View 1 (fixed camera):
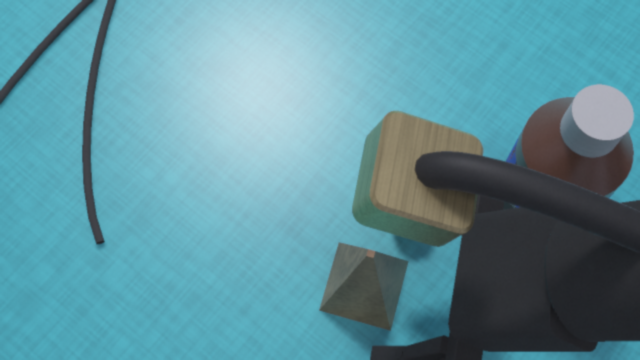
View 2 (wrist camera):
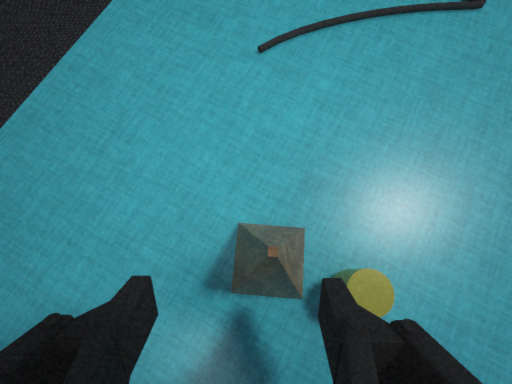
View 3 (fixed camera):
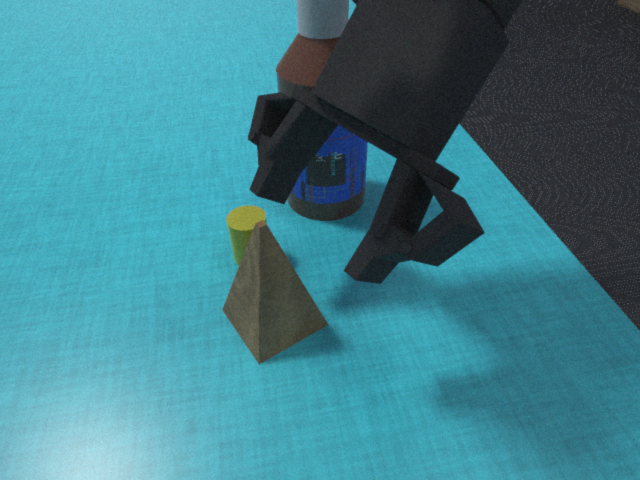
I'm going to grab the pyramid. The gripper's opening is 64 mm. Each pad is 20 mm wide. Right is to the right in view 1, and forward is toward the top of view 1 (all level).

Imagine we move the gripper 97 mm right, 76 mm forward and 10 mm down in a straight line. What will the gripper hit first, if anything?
The bottle
